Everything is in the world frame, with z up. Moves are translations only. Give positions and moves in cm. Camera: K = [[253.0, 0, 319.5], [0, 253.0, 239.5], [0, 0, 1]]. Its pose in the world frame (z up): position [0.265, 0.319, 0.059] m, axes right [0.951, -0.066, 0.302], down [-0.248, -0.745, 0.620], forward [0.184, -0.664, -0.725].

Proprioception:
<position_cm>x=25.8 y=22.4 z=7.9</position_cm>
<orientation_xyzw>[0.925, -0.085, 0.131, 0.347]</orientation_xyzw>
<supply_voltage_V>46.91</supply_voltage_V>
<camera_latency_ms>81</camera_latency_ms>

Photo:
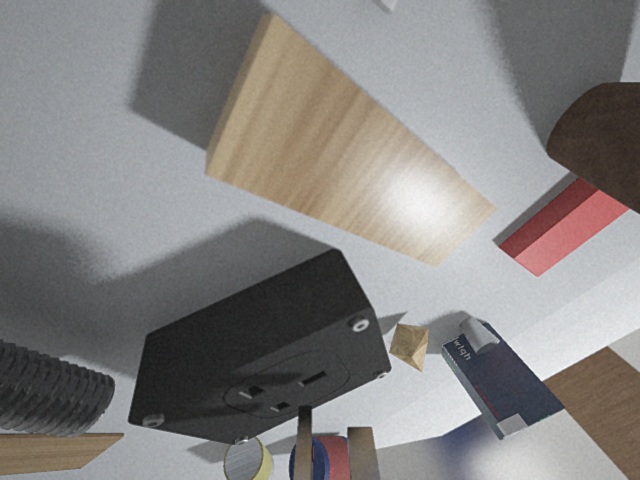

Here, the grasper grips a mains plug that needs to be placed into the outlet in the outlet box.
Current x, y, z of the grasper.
x=25.8 y=22.4 z=7.9

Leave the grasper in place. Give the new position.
x=25.8 y=22.4 z=7.9
